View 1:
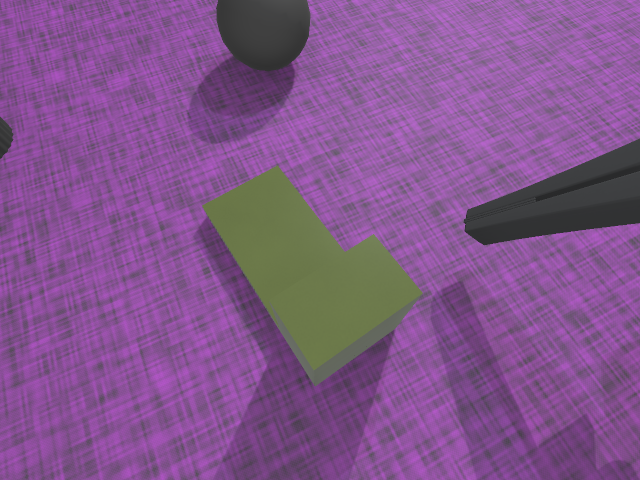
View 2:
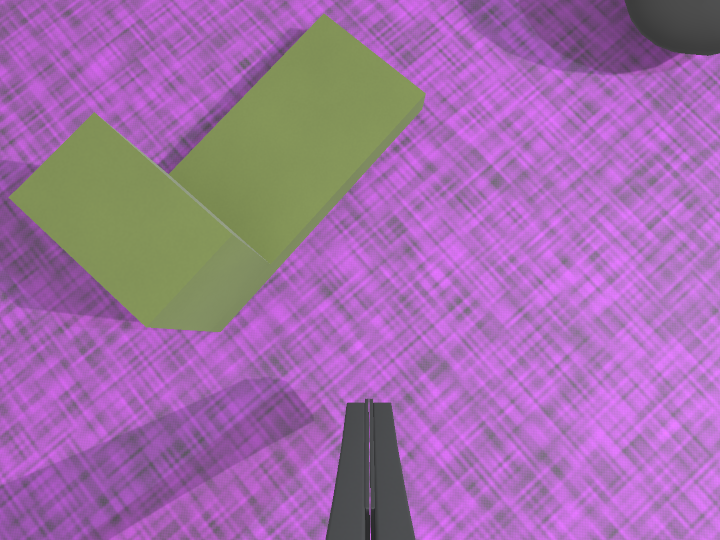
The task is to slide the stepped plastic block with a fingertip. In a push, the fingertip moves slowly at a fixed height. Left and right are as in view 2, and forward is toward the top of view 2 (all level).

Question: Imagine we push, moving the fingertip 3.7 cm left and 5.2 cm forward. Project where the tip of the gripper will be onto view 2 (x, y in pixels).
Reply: [249, 243]

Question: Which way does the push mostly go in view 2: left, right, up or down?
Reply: up

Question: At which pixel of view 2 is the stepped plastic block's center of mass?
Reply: [221, 200]

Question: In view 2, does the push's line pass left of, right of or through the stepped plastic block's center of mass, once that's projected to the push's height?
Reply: Through it

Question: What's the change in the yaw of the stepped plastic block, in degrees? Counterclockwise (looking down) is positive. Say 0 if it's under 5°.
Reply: 0

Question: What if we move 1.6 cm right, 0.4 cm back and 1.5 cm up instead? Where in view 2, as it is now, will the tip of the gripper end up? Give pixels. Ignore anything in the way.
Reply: [432, 443]

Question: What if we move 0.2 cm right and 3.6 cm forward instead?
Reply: [374, 294]

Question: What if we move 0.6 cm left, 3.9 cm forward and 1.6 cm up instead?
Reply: [346, 276]
